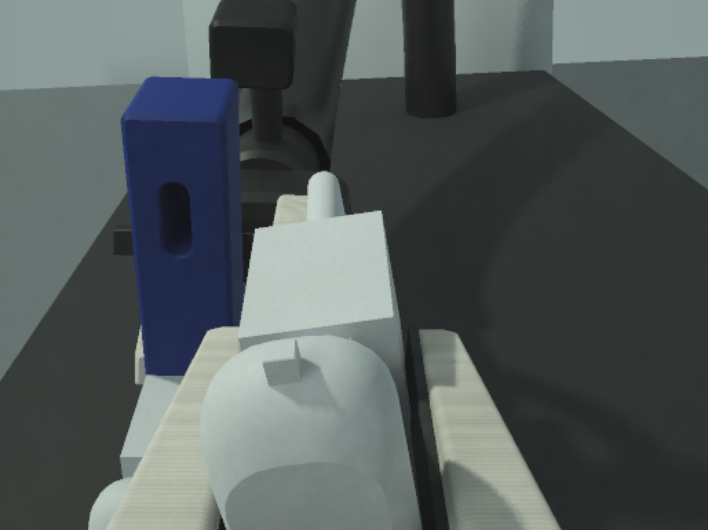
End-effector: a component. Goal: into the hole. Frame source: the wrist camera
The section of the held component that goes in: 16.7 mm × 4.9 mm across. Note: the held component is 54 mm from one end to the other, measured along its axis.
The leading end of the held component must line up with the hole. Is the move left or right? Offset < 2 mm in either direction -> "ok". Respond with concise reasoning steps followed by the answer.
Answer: Tip at (329, 212), hole at (175, 221)
Gap along the axis ≈ 19.5 mm
Pushed straight in, it lands at (331, 149)
Its miss has a component of 137.2 px right
Scale that way ≈ 5.17 px/mm
Offset = 137.2 / 5.17 = 26.5 mm
Answer: Left
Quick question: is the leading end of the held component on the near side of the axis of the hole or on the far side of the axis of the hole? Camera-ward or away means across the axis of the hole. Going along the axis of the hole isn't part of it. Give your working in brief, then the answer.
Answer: Tip at (329, 212), hole at (175, 221)
Gap along the axis ≈ 19.5 mm
Pushed straight in, it lands at (331, 149)
Its miss has a component of 99.5 px to the near side
Scale that way ≈ 4.36 px/mm
Offset = 99.5 / 4.36 = 22.8 mm
Answer: Near side
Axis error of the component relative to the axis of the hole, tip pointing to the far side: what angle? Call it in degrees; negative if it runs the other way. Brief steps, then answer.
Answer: If it were straight, the component would be seen about 36° from end-on
It's seen about 37° from end-on
Its tail end leans 37 - 36 = 1° to the far side, so its tip points to the near side
Answer: -1
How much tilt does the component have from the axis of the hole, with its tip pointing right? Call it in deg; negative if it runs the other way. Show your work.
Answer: Tip at (329, 212)
30 mm back along its center line: (329, 365)
If it were straight, that would be at (326, 362)
The difference has a component of 4.3 px right
At about 8.16 px/mm, that's 4.3 / 8.16 = 0.5 mm
Its tail end leans asin(0.5 / 30) = 1° that way, so its tip points left
Answer: -1
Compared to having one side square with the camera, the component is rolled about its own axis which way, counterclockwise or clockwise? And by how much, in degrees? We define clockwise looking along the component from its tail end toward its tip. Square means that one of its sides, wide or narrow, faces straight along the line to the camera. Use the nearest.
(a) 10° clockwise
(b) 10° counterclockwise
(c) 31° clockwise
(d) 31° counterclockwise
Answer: b
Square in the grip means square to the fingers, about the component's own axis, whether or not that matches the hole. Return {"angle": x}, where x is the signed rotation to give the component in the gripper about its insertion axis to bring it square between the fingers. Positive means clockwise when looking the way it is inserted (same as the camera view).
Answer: {"angle": 11}
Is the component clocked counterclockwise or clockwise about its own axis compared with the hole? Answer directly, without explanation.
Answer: Counterclockwise
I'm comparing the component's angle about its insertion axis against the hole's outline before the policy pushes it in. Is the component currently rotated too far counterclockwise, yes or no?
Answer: Yes.
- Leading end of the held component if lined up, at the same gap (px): (149, 291)
